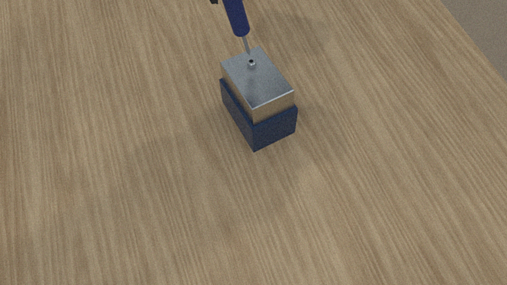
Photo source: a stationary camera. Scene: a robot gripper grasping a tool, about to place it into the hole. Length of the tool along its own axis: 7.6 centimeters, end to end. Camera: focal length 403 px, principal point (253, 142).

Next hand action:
Swing the tool's rear end 7.5° right and 8.5° away from the camera, pivoting on its tip. Shift the tool 0.8 mm right and 1.4 mm away from the camera. Then push it straight in.
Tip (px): (249, 55)
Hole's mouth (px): (251, 61)
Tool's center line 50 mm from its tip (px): (233, 4)
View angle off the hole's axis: 43.4°
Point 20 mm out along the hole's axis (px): (249, 39)
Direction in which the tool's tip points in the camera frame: [0.17, 0.38, 0.91]
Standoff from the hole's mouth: 7.3 mm
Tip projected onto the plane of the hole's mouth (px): (250, 62)
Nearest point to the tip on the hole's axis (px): (250, 53)
